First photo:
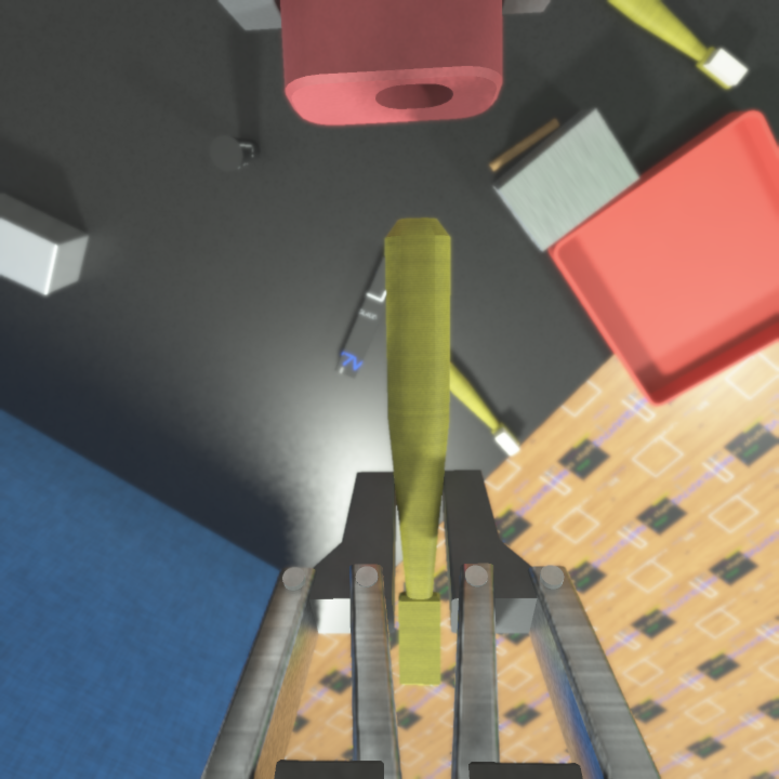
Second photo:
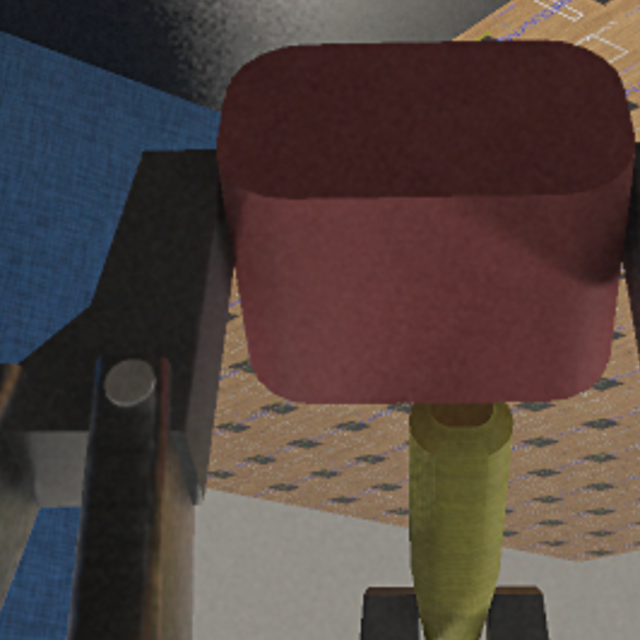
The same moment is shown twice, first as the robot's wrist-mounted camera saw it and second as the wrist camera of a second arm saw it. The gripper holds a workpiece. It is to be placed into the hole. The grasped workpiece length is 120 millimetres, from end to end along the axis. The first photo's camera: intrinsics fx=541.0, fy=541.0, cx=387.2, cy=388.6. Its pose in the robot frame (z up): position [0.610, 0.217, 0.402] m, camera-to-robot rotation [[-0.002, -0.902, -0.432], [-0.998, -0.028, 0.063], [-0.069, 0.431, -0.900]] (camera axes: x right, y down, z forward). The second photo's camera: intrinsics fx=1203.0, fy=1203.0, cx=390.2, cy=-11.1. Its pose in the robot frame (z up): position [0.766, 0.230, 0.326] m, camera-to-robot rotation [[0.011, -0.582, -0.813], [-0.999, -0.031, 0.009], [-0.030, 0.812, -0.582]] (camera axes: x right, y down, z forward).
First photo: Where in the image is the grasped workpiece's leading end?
x=417, y=219
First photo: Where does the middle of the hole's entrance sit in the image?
x=414, y=97
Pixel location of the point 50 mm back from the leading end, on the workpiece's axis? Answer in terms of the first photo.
x=418, y=431
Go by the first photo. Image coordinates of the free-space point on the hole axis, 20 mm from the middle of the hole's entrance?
x=416, y=195
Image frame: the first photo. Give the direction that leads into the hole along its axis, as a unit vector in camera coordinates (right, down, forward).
[-0.03, -0.99, -0.13]
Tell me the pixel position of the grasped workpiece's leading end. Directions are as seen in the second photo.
x=461, y=405
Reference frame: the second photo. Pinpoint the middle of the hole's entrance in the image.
x=463, y=339
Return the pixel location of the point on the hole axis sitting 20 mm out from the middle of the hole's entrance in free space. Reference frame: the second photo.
x=463, y=432
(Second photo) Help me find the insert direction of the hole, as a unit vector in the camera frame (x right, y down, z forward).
[-0.03, -0.81, -0.59]
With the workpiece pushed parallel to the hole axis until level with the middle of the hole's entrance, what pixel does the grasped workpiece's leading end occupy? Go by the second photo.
x=462, y=295
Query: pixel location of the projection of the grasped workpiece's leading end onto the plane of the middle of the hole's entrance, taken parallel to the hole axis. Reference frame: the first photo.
x=414, y=109
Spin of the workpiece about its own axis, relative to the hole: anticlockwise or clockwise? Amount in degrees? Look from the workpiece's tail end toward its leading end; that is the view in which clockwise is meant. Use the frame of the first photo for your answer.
0 deg
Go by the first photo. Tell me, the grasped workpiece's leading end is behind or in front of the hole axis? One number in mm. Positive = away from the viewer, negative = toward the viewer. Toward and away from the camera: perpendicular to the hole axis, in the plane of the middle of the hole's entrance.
7
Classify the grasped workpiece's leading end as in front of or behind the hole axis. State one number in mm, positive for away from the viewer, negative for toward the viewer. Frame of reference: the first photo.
7
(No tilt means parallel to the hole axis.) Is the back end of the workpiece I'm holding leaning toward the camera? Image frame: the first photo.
No.
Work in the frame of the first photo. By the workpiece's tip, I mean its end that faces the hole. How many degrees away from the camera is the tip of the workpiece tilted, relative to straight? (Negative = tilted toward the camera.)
-3°
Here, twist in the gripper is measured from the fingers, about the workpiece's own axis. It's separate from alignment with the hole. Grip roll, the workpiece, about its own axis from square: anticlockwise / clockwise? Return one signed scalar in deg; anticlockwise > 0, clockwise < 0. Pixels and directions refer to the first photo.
0
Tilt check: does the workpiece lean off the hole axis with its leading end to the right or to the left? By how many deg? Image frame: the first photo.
right, 1 deg
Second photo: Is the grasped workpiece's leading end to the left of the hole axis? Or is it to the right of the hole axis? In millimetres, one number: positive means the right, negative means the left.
0
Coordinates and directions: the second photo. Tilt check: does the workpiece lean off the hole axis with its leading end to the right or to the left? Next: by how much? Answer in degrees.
right, 1 deg
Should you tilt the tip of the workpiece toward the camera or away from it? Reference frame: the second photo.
away
